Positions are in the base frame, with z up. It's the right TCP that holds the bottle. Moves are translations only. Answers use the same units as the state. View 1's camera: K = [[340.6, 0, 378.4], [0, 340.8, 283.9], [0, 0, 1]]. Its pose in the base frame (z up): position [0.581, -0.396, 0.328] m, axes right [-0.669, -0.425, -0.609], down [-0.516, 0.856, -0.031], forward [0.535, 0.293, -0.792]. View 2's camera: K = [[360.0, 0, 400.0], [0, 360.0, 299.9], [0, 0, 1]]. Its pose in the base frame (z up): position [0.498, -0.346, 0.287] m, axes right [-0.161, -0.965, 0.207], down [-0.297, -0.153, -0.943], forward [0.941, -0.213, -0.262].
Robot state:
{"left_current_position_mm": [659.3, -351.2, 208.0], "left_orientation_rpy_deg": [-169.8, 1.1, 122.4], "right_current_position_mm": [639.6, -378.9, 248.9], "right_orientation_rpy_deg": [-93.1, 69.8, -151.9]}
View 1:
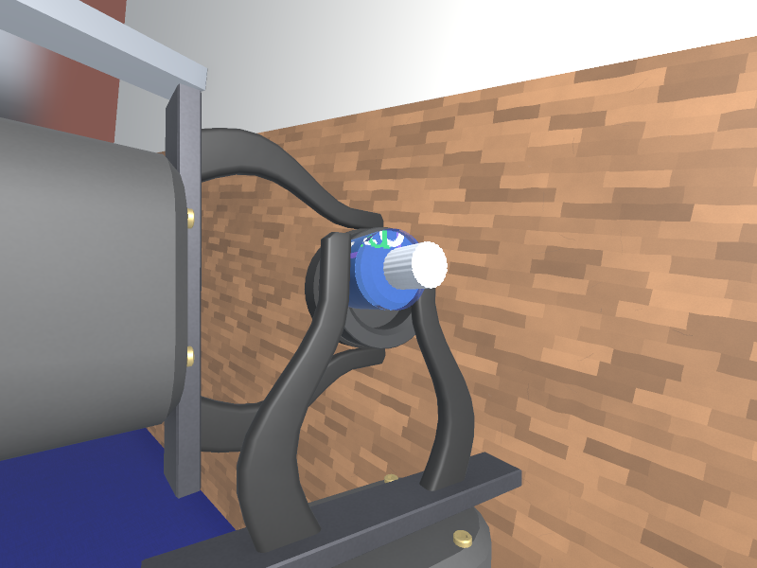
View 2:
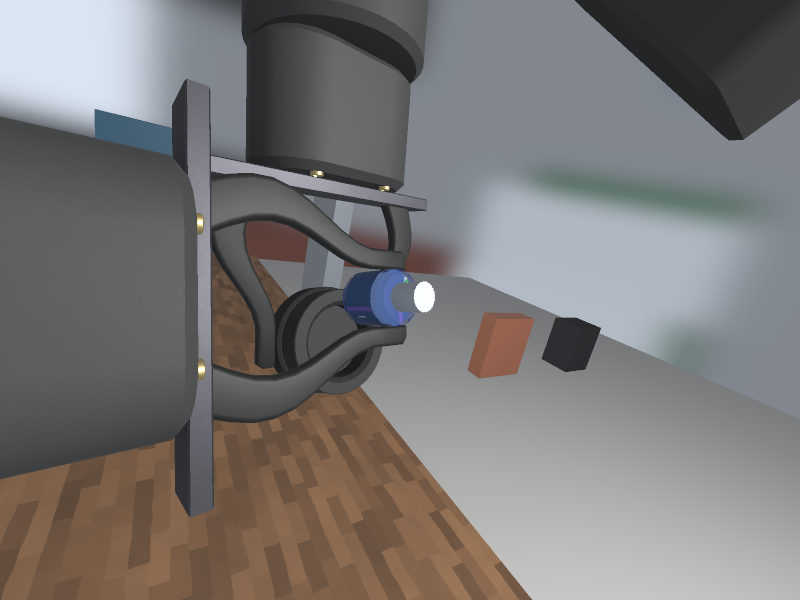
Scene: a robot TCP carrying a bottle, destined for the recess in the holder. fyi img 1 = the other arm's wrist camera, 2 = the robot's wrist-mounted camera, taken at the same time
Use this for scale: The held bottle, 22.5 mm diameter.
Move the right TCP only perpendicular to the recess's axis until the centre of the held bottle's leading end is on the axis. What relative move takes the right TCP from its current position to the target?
[-7.6, -0.2, -17.8]

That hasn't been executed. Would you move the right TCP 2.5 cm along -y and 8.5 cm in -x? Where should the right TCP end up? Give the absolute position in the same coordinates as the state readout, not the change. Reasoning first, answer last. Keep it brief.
Now at [639.6, -378.9, 248.9]
Move by [-85.0, -25.0, 0.0]
x: 639.6 - 85.0 = 554.6
y: -378.9 - 25.0 = -403.9
z: 248.9 + 0.0 = 248.9
So: [554.6, -403.9, 248.9]
